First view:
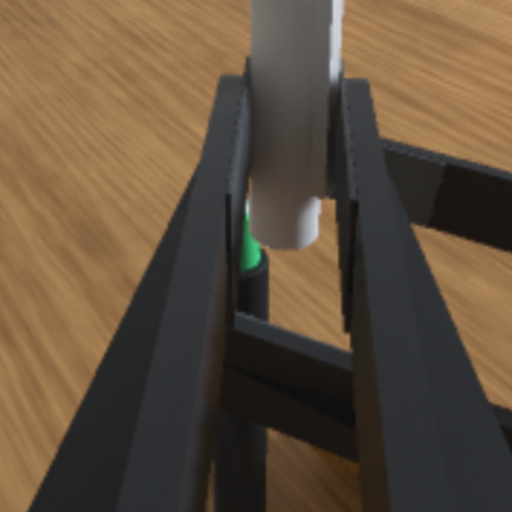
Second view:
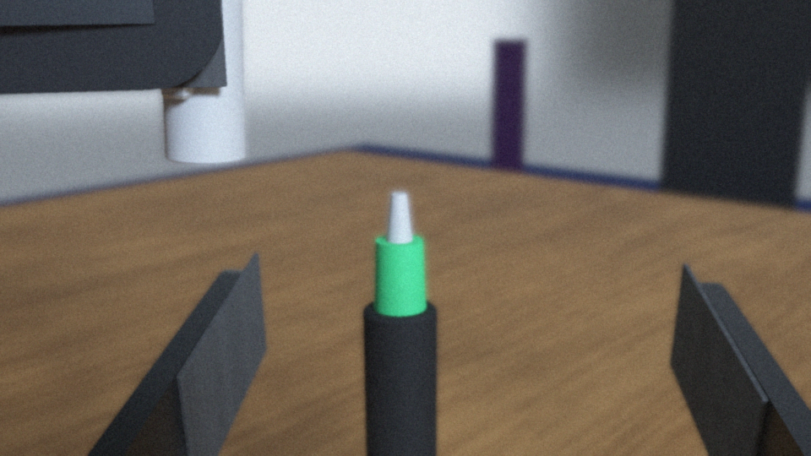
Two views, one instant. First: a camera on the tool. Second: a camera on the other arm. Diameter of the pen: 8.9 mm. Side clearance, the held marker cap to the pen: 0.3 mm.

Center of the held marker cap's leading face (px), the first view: (283, 231)
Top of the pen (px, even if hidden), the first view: (238, 176)
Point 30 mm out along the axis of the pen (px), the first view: (237, 40)
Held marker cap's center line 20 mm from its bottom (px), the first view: (286, 122)
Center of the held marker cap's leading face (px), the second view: (205, 158)
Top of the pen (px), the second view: (398, 193)
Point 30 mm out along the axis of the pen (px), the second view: (396, 4)
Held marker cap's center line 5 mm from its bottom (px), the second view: (204, 123)
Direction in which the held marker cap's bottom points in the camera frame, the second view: [-0.03, 0.97, 0.24]
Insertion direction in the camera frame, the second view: [0.01, 0.97, 0.24]
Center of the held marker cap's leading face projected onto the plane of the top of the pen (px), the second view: (209, 215)
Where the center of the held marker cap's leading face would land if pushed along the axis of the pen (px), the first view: (282, 273)
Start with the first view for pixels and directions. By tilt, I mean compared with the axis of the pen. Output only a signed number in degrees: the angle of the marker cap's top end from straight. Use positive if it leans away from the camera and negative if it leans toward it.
2
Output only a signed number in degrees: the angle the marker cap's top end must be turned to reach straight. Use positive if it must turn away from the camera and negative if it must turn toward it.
-2
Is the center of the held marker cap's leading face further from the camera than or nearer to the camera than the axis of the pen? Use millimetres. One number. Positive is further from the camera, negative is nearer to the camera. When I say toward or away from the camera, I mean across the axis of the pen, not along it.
-30.2
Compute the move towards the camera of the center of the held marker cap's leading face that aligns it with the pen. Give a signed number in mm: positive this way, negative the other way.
-30.2
